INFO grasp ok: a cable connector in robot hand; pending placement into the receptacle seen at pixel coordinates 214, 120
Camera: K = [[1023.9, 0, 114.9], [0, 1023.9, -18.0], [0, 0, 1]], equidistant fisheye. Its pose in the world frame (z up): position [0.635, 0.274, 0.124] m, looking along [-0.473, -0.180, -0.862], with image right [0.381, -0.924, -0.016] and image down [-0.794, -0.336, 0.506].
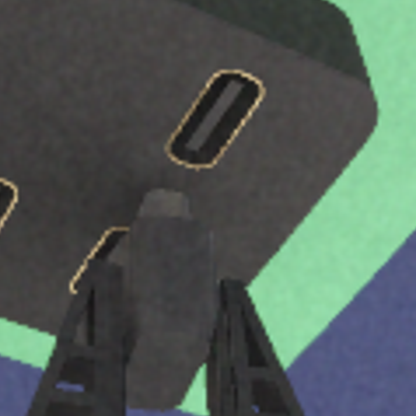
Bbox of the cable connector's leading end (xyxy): [120, 185, 192, 267]
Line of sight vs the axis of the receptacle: 38 deg
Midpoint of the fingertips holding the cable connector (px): (162, 281)
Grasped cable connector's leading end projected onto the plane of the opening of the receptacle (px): (155, 219)
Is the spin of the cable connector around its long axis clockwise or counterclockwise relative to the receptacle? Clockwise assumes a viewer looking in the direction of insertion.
Counterclockwise
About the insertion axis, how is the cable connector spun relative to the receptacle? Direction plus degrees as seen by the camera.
CCW 13°
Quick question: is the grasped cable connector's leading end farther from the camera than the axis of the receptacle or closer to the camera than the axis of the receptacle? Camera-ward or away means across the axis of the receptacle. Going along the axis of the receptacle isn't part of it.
Farther
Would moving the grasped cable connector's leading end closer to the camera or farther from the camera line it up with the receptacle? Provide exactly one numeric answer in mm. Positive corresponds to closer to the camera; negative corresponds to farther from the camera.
16
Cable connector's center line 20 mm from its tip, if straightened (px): (157, 343)
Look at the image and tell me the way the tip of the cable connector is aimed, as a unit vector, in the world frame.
[0.02, 0.03, -1.00]
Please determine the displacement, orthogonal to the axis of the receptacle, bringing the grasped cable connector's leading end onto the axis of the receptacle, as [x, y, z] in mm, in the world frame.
[18.4, 0.0, 0.0]
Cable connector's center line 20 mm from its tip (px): (159, 346)
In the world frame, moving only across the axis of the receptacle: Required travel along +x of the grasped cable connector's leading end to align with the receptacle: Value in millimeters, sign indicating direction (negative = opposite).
18
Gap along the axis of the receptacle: 2 mm
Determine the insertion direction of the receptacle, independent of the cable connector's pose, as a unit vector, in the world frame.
[0.00, 0.00, -1.00]
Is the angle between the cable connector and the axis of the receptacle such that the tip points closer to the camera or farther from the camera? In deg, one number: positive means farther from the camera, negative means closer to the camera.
-2
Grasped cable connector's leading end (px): (155, 228)
